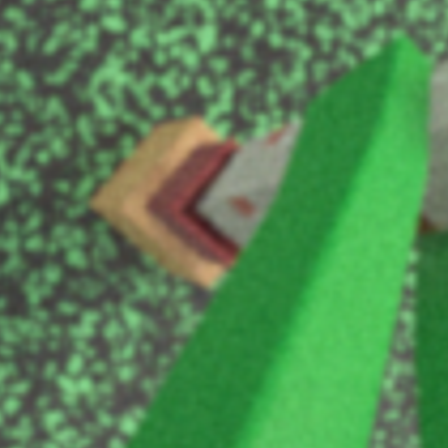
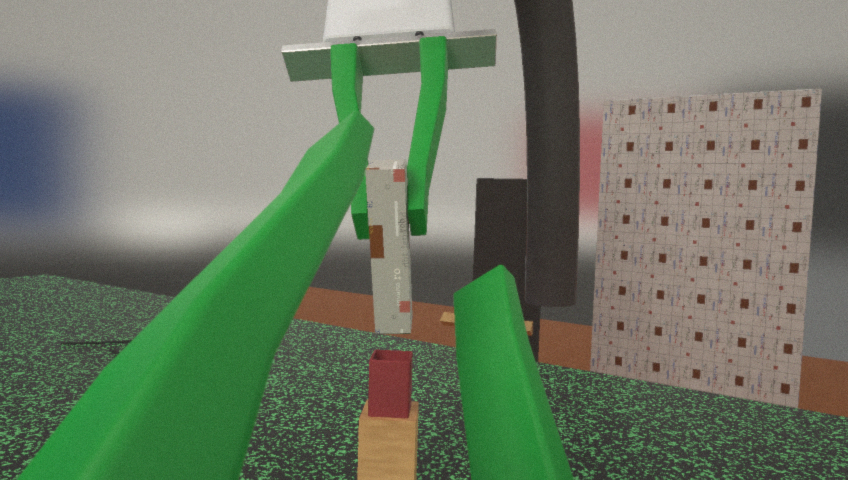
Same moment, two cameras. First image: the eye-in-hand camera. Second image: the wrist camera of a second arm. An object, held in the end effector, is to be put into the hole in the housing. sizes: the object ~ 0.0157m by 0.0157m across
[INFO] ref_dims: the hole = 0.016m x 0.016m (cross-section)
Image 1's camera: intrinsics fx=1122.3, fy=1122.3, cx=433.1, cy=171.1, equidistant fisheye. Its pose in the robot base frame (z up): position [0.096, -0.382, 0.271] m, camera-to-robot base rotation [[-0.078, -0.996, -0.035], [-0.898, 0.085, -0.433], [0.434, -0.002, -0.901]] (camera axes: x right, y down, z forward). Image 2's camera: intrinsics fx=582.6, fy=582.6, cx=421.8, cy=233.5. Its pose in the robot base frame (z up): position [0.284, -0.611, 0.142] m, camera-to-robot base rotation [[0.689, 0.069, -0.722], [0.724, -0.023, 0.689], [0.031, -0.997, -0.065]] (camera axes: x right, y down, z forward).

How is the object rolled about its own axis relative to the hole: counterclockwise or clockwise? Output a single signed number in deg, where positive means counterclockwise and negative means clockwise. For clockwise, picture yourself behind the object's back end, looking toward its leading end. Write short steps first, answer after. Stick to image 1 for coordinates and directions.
Across its leading end, its midline runs from (224, 178) to (280, 229)
Matched to the hole, that would run from (224, 177) to (280, 229)
So it's rolled about 1° counterclockwise
=> 1

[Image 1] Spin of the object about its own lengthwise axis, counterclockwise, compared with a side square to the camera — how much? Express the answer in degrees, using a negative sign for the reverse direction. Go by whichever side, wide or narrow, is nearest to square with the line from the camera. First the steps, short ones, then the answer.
Across its leading end, its midline runs from (224, 178) to (280, 229)
Square to the camera, that would run from (241, 166) to (264, 242)
So it's rolled about 35° counterclockwise
=> 35

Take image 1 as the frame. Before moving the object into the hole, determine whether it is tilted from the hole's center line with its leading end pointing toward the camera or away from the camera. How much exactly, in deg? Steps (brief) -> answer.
Leading end at (253, 204)
50 mm back along its center line: (423, 152)
If it were straight, that would be at (359, 213)
The difference has a component of 64.0 px away from the camera
At about 6.73 px/mm, that's 64.0 / 6.73 = 9.5 mm
Its back end leans asin(9.5 / 50) = 11° that way, so its leading end points toward the camera
=> 11 degrees toward

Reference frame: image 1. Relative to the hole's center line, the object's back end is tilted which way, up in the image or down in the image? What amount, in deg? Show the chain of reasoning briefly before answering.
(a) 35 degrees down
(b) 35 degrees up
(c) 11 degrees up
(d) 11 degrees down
Leading end at (253, 204)
50 mm back along its center line: (423, 152)
If it were straight, that would be at (359, 213)
The difference has a component of 67.8 px up in the image
At about 7.34 px/mm, that's 67.8 / 7.34 = 9.2 mm
Its back end leans asin(9.2 / 50) = 11° that way, so its leading end points down in the image
=> c
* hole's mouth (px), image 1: (235, 205)
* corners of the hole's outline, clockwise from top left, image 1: (232, 145), (292, 201), (240, 266), (177, 210)
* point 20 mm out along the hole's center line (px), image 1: (267, 209)
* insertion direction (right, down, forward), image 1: [-0.43, 0.00, 0.90]
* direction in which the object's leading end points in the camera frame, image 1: [-0.61, 0.17, 0.78]
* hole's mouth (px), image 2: (391, 355)
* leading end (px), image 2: (394, 326)
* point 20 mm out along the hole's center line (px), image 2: (392, 312)
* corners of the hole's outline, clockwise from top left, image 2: (376, 350), (410, 351), (407, 361), (372, 359)
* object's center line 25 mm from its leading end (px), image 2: (392, 276)
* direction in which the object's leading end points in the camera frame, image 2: [0.03, 0.95, 0.32]
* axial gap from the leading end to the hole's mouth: 13.4 mm
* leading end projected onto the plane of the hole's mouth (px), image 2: (393, 355)
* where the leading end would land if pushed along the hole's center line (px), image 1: (232, 202)
